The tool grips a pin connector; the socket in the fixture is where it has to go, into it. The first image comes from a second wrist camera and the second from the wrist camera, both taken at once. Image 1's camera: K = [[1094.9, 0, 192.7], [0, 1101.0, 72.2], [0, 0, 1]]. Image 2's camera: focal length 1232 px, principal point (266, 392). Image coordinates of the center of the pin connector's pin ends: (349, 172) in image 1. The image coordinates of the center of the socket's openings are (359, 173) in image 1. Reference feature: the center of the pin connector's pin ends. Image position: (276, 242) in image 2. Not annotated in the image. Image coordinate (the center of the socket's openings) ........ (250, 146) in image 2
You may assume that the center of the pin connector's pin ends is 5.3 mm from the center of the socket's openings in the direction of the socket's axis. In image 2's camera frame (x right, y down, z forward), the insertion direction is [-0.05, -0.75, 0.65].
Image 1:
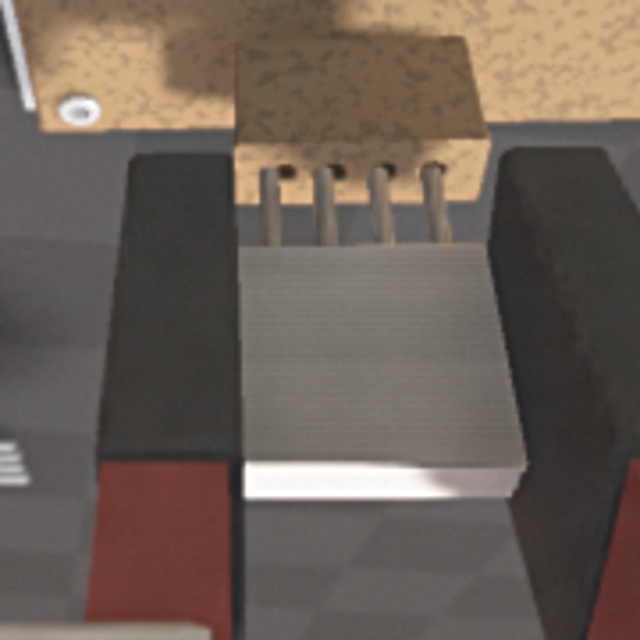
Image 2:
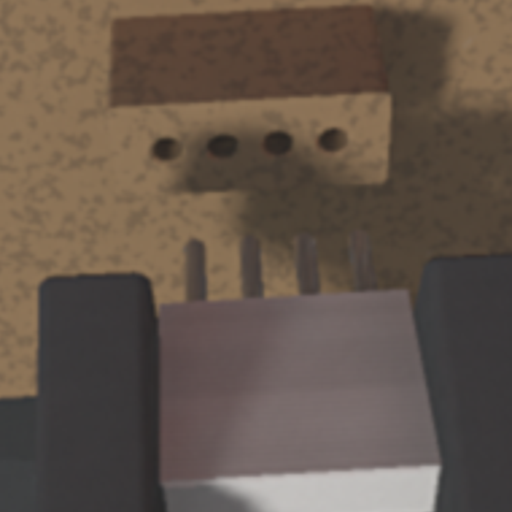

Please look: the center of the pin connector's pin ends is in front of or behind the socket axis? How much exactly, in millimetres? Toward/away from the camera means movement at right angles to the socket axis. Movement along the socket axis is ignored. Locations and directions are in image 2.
7.1 mm behind
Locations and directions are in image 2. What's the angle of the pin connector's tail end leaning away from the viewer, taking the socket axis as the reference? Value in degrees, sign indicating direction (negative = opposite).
0
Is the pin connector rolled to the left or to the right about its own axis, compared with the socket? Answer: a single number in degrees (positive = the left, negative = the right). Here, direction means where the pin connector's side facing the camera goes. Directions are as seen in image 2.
-1
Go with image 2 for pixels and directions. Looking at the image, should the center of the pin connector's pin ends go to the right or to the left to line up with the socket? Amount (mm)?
1.7 mm left
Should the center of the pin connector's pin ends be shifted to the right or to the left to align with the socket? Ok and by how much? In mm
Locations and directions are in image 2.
1.7 mm left
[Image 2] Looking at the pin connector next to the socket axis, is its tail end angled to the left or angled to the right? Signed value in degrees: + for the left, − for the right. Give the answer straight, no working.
0
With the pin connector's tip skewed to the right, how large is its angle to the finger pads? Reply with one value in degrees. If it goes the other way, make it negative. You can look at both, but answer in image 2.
0
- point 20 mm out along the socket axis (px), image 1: (379, 350)
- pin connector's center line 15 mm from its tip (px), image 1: (363, 313)
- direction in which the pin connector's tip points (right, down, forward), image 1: [0.01, -0.74, 0.67]
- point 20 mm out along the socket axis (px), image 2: (261, 302)
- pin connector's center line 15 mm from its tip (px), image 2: (288, 361)
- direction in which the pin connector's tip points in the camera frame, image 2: [-0.06, -0.75, 0.66]
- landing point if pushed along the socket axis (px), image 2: (273, 205)
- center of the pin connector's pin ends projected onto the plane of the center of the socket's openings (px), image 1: (344, 129)
